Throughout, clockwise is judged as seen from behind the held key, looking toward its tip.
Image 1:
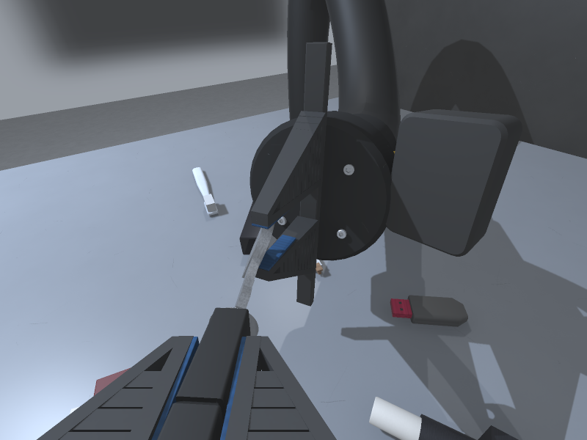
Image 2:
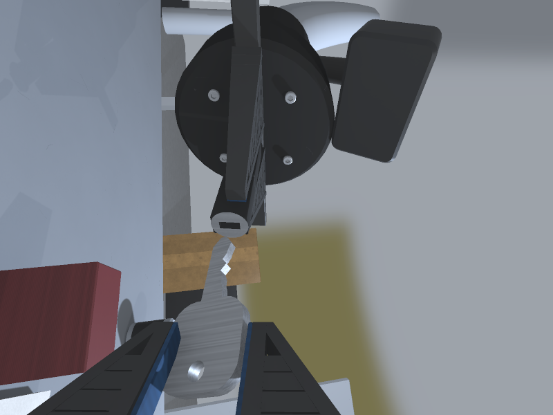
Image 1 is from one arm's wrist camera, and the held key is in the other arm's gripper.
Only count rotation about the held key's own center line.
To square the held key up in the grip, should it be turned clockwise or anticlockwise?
clockwise

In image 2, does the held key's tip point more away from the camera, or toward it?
away
